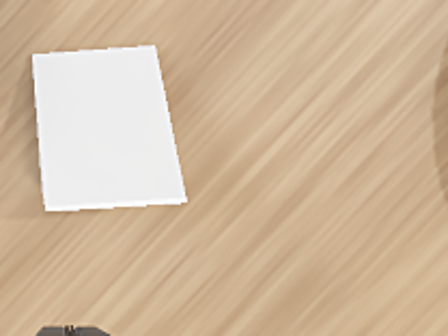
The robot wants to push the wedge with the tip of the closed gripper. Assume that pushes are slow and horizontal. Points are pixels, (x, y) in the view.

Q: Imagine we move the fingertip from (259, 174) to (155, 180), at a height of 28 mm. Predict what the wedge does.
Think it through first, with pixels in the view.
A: In the view, it goes mostly left.
The center of mass is at (103, 142). Projected to the push's height, it's at (107, 146).
The push's line passes below the center of mass.
Pushing left, below the center of mass, turns it clockwise.
Answer: It slides, and turns clockwise by about 15° (seen from above).
